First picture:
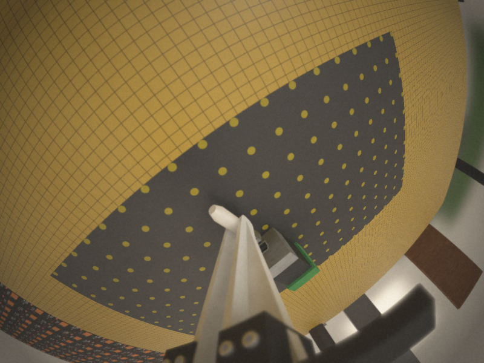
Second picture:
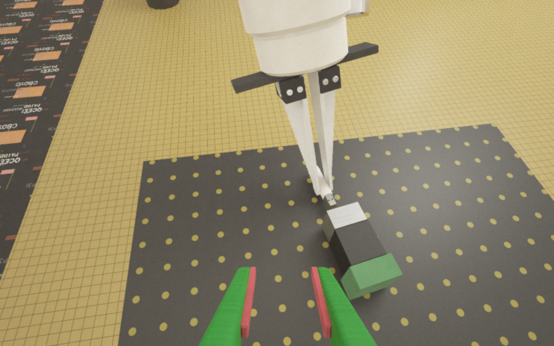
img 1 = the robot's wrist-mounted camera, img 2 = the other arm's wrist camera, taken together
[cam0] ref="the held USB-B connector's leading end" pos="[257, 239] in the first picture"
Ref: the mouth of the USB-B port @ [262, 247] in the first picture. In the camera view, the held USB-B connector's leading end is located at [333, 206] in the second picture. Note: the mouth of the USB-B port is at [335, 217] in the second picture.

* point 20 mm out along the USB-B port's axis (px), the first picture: [249, 239]
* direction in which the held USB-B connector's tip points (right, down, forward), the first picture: [0.63, 0.55, 0.55]
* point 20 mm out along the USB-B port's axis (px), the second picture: [326, 199]
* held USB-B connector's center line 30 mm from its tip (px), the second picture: [319, 181]
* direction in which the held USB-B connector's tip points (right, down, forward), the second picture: [0.33, 0.77, -0.55]
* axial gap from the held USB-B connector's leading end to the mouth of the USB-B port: 0.012 m
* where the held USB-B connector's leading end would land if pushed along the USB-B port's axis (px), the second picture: [338, 217]
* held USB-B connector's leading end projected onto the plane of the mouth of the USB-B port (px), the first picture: [264, 244]
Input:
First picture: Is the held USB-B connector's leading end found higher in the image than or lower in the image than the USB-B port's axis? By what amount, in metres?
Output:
higher, 0.003 m
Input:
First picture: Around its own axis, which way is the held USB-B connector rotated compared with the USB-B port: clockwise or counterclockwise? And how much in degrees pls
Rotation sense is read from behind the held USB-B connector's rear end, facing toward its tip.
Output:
Can't tell exactly from this view: probably between 13° clockwise and 20° counterclockwise. A closer look or another angle would help.
